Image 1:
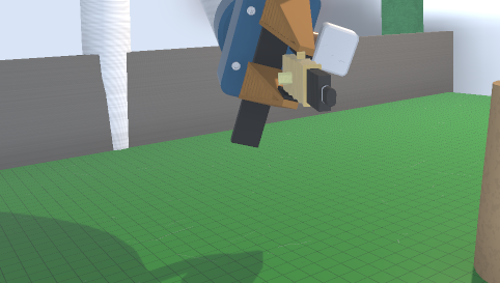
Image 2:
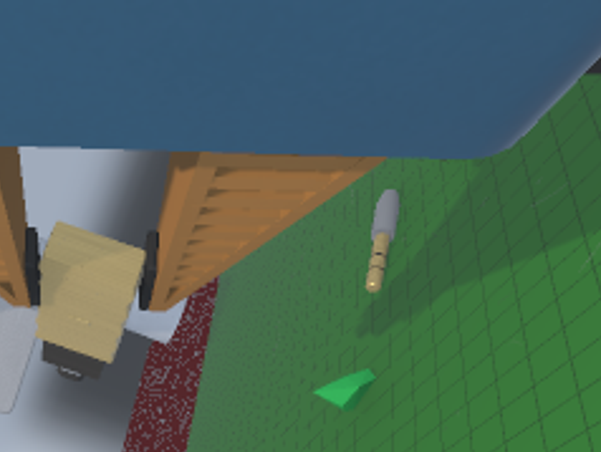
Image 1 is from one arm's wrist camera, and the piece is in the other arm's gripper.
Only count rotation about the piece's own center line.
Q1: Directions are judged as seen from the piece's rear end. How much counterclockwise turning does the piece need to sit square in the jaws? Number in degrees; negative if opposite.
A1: 17

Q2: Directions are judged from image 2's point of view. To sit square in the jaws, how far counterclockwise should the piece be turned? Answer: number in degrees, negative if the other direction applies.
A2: 17

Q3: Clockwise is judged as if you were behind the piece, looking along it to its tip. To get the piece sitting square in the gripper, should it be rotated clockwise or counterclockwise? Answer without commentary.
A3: counterclockwise

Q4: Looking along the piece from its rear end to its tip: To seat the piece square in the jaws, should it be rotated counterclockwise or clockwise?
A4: counterclockwise

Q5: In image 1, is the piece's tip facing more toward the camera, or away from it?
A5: toward
